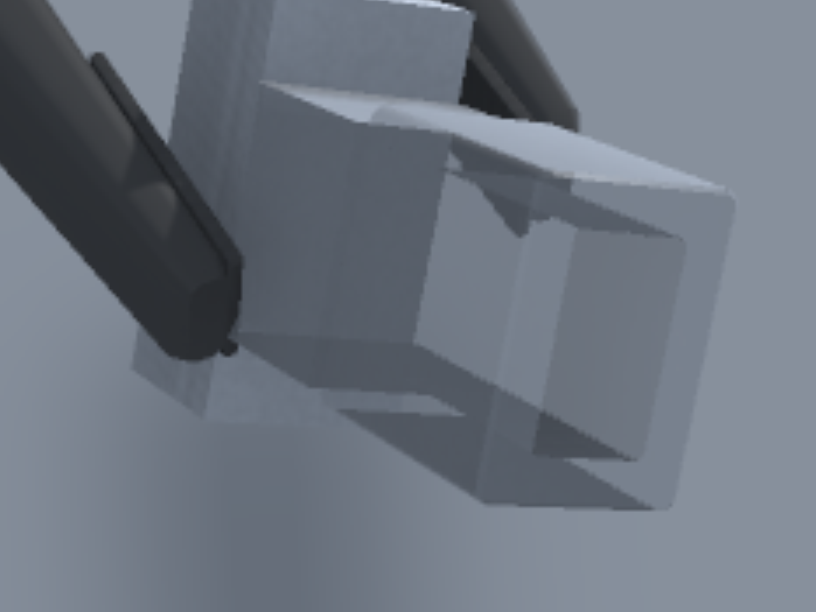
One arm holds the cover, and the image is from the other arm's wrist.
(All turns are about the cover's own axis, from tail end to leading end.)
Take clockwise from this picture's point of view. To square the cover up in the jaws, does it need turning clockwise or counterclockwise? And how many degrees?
counterclockwise, 25°
